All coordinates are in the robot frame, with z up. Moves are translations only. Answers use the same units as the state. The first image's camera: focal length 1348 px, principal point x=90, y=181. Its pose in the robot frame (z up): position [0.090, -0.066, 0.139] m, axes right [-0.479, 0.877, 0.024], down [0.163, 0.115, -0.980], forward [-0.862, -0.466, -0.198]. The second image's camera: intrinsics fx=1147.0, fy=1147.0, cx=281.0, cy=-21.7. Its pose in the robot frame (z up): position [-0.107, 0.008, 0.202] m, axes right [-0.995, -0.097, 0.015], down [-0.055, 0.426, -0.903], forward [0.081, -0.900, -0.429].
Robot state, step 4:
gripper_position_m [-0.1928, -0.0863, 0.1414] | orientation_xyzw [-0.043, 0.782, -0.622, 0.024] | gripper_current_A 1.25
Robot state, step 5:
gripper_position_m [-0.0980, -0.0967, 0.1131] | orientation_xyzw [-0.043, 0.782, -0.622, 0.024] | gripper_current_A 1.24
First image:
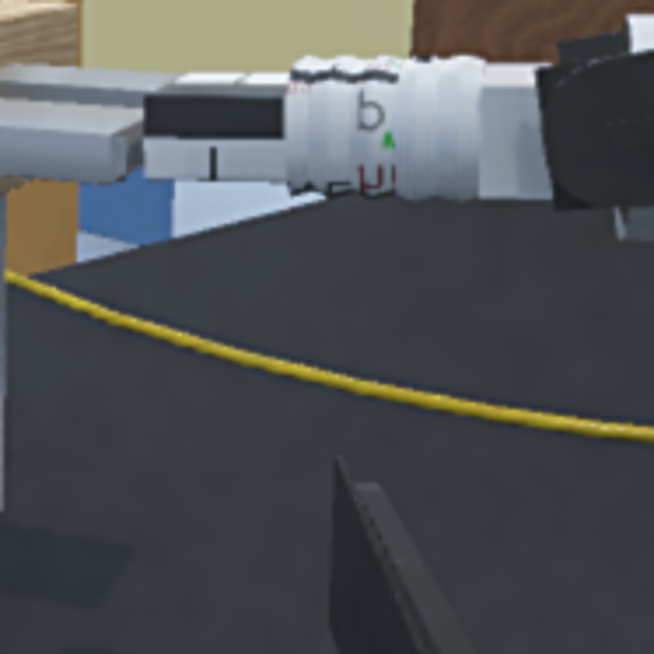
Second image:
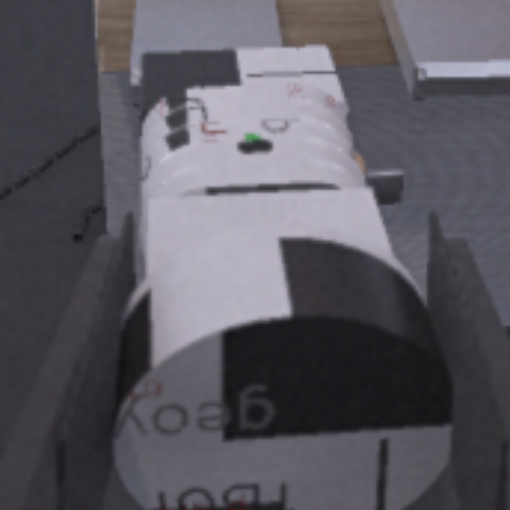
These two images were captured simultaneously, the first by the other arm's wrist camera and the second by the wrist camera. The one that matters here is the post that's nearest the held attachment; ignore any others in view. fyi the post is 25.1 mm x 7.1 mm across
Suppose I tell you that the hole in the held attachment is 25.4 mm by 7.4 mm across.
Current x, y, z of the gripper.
[-0.0980, -0.0967, 0.1131]
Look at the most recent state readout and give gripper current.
1.24 A
